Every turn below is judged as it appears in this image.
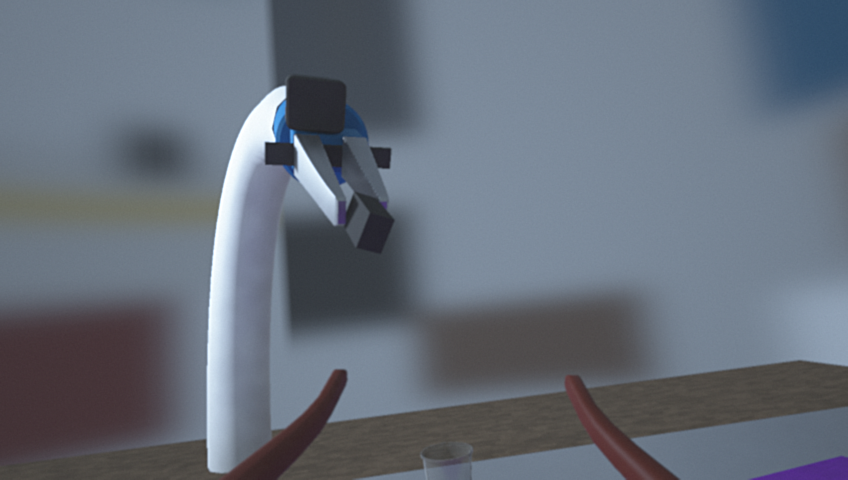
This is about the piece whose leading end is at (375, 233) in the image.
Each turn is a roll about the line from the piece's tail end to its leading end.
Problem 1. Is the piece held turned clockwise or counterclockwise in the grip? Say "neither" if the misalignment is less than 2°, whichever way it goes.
clockwise
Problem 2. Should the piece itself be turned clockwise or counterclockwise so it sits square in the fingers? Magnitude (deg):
counterclockwise, 17°
